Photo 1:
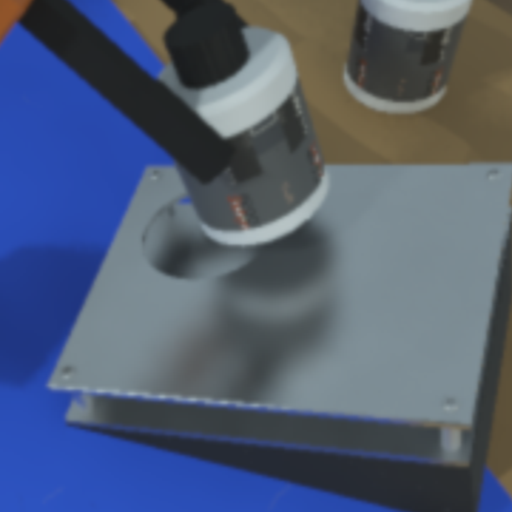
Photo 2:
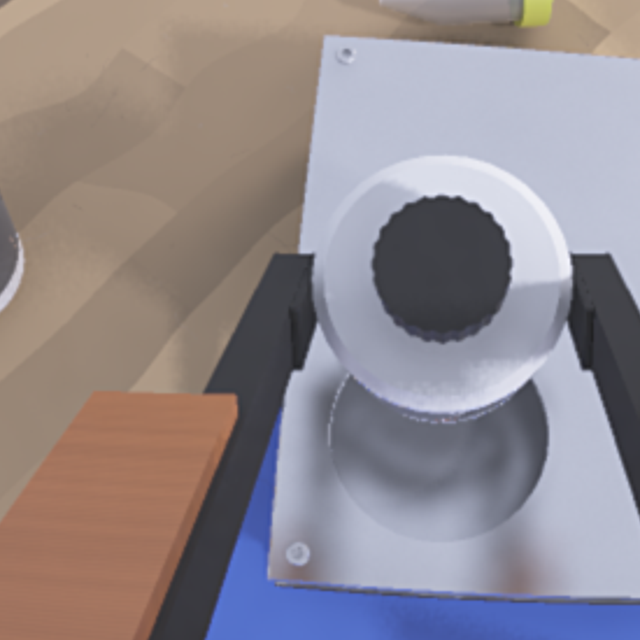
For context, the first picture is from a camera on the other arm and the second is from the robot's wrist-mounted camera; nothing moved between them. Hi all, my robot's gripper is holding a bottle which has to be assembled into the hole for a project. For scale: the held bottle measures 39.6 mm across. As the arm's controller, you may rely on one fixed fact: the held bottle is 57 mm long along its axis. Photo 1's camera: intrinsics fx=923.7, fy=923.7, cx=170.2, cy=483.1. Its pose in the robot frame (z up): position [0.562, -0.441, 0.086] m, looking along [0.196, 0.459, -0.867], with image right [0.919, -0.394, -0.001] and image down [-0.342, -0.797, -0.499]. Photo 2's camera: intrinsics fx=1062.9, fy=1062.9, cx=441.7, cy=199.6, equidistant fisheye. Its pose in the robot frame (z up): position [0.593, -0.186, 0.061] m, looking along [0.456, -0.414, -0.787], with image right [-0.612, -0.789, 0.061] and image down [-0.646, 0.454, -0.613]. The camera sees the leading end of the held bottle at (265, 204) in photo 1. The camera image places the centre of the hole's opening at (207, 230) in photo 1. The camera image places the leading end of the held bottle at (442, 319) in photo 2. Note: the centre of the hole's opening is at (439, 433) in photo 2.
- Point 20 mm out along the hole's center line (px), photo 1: (193, 178)
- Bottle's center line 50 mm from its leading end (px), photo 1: (208, 49)
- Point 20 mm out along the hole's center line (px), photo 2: (445, 411)
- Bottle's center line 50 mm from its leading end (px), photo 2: (442, 272)
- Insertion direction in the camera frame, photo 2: [-0.05, 0.40, 0.92]
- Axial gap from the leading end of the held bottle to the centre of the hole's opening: 0.95 cm
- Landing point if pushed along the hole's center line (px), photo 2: (439, 333)
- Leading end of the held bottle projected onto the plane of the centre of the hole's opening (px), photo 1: (270, 229)

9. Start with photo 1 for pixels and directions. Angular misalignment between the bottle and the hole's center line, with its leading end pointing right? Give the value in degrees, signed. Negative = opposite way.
7

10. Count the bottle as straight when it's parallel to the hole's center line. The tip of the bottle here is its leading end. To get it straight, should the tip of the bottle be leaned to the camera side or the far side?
Lean it 6° to the far side.

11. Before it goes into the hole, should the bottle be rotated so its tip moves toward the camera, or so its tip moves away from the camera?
It should be rotated so its tip moves away from the camera.

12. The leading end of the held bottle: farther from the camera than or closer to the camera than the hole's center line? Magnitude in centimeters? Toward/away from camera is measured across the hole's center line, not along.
Closer, 0.72 cm

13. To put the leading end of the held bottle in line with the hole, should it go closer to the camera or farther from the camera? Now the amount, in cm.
Farther, 0.72 cm

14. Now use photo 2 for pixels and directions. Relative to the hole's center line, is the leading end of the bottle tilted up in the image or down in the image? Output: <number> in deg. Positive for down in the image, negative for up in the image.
-9

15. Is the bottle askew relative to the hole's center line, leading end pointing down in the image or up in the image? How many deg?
Up, 9°
